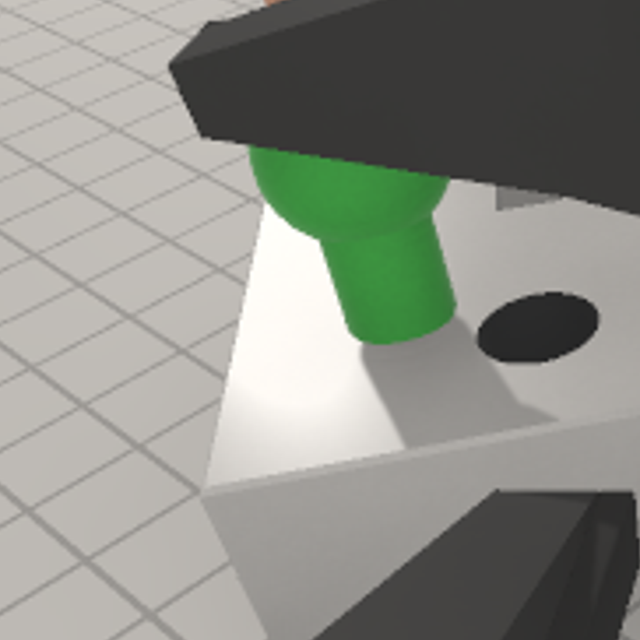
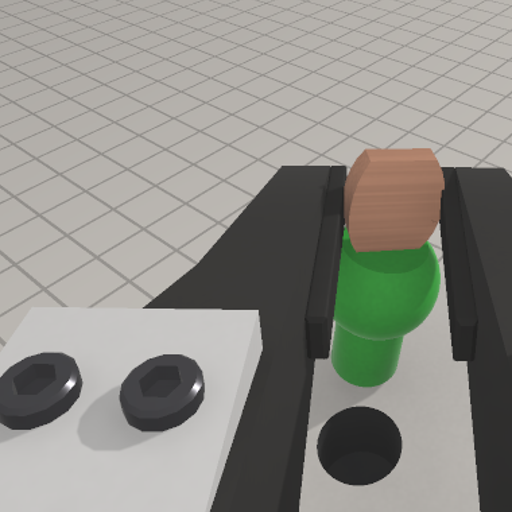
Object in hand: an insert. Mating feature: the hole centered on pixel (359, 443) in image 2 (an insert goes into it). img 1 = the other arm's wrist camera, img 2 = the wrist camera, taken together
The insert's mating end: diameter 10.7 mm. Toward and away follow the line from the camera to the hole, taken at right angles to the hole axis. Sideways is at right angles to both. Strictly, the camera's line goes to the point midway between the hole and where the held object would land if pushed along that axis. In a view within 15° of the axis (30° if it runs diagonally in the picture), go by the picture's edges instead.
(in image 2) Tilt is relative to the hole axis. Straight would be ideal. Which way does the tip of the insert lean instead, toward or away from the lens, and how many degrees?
Toward the lens, 2.0°
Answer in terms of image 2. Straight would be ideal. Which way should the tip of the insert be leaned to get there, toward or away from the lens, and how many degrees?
Away from the lens, 2.0°
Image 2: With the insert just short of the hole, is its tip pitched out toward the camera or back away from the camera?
Out toward the camera
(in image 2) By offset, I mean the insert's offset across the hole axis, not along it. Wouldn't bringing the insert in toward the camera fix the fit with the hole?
Yes
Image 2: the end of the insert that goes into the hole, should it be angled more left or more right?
right
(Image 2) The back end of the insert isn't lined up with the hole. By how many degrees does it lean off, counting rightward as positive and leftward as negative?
+8.2°
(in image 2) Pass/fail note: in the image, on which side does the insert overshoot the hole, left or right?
Right
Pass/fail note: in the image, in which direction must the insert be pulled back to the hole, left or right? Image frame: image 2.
Left
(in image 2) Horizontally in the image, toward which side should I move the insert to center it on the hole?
The left.
